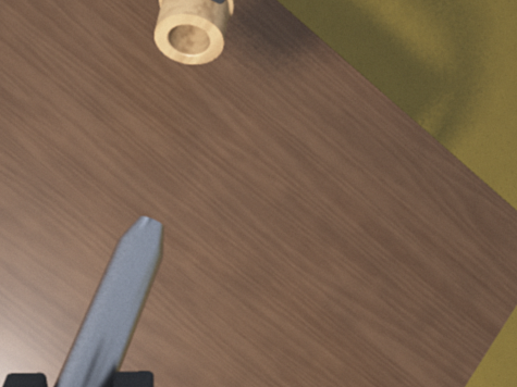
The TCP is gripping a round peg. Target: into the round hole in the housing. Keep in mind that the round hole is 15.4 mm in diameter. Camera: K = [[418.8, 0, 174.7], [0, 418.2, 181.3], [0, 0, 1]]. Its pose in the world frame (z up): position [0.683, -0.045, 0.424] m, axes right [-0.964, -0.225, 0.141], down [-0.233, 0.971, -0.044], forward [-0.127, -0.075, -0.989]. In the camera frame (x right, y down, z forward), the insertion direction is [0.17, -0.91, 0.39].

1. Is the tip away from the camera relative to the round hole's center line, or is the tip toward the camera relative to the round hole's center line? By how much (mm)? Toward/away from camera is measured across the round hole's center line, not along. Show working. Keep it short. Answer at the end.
Tip at [151, 222], round hole at [188, 41]
Gap along the axis ≈ 69.9 mm
Pushed straight in, it lands at [188, 37]
Its miss has a component of 3.5 px toward the camera
Scale that way ≈ 1.96 px/mm
Offset = 3.5 / 1.96 = 1.8 mm
Answer: Toward, 1.8 mm

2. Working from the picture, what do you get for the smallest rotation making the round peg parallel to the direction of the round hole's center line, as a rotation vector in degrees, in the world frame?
[2, -3, 10]

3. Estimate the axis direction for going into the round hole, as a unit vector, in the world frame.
[0.00, -0.95, -0.32]

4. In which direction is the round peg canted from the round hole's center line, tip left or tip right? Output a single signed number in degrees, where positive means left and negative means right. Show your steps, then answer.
Tip at [151, 222]
30 mm back along its center line: [109, 324]
If it were straight, that would be at [129, 330]
The difference has a component of 21.1 px left
At about 3.8 px/mm, that's 21.1 / 3.8 = 5.6 mm
Its back end leans asin(5.6 / 30) = 11° that way, so its tip points right
Answer: -11

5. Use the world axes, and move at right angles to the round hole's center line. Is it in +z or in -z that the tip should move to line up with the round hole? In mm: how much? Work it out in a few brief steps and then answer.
Move right ≈ 0.3 mm, along [-0.99, -0.03, 0.09]
Move away from the camera ≈ 1.8 mm, along [-0.10, 0.32, -0.94]
z: 0.3 × 0.09 + 1.8 × -0.94 = -1.7 mm
Answer: -z, 1.7 mm

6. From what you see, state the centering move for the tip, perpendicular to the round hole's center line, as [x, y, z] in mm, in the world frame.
[-0.5, 0.6, -1.7]
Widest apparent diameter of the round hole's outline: 43 px
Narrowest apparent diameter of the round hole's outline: 30 px
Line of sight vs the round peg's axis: 74°
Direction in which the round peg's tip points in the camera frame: [0.35, -0.86, 0.38]
